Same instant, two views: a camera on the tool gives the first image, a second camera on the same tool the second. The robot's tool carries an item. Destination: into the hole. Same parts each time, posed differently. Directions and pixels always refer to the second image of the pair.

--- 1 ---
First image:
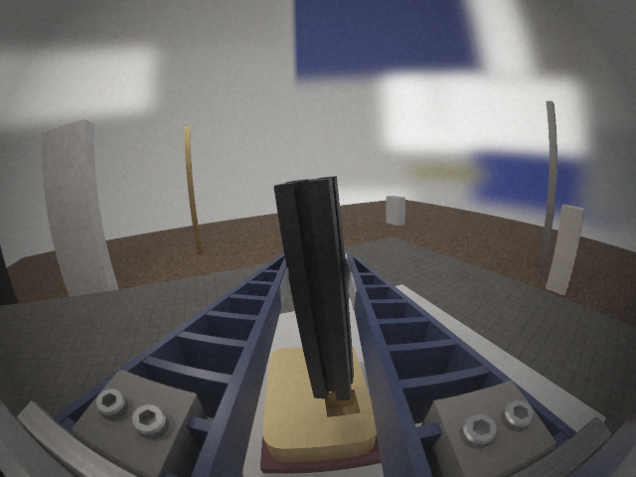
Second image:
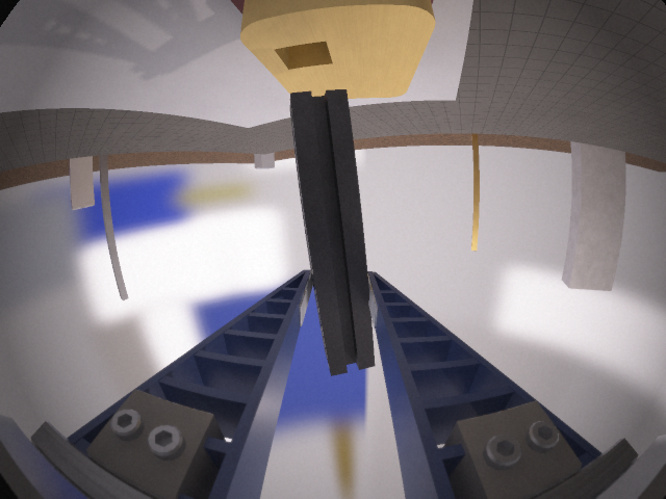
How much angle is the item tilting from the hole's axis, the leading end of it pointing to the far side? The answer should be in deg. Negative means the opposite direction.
+1

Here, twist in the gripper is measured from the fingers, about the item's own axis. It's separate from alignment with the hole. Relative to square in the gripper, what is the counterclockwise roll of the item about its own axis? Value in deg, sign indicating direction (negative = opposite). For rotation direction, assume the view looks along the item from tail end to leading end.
-11
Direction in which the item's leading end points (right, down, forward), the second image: [-0.12, -0.97, -0.23]

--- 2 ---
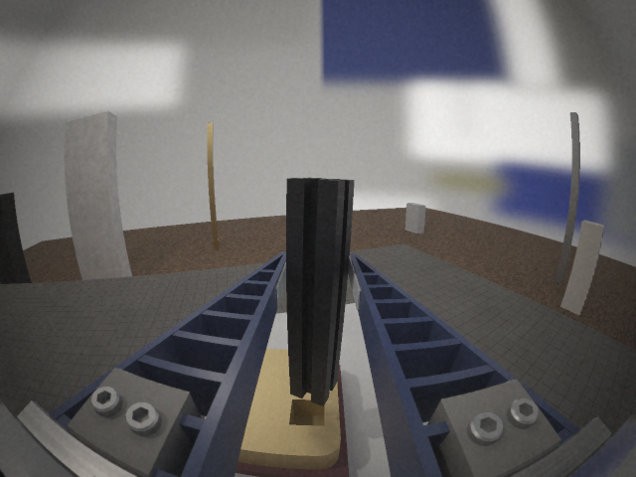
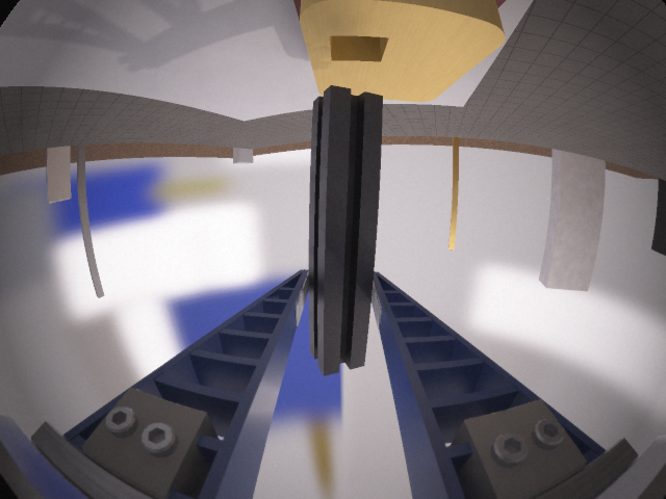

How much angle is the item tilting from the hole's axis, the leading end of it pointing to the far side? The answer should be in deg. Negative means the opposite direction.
0

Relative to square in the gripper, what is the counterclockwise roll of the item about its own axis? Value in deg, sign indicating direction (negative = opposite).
-23
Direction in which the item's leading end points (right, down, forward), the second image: [0.04, -0.97, -0.26]

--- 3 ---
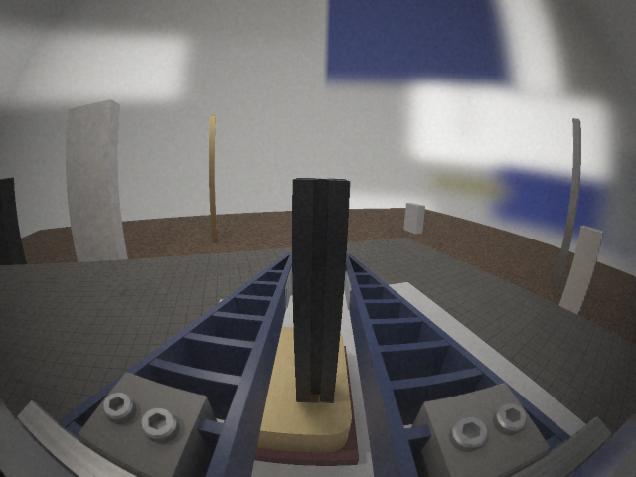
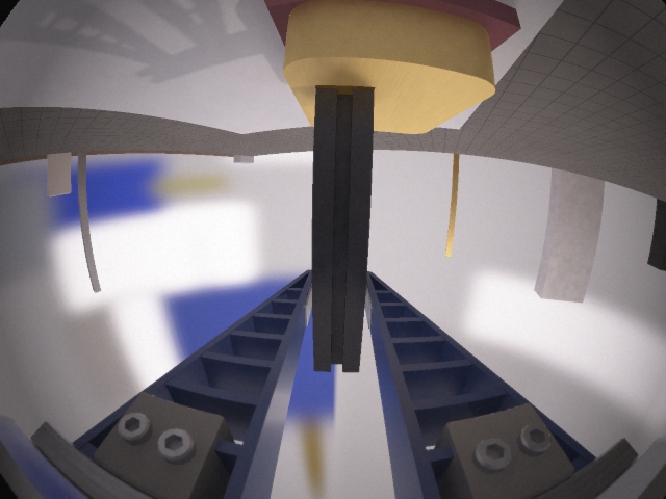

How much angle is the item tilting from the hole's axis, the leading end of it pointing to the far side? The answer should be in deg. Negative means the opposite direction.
0

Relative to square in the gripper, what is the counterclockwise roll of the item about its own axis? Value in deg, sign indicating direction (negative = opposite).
0
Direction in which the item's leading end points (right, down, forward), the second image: [0.03, -0.97, -0.25]

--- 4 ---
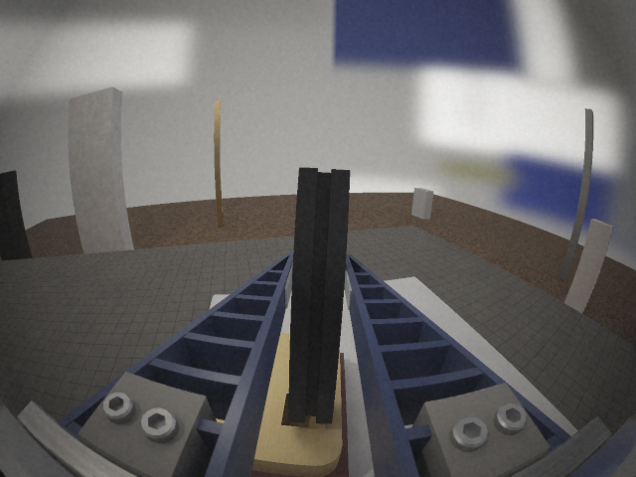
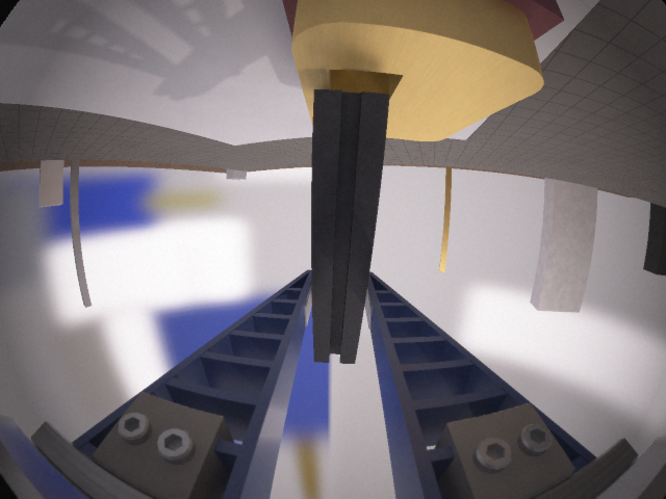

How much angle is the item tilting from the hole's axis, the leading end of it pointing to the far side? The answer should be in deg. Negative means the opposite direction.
-20

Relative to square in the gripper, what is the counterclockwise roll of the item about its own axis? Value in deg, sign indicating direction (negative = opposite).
0
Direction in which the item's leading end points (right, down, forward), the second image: [0.05, -0.86, -0.51]
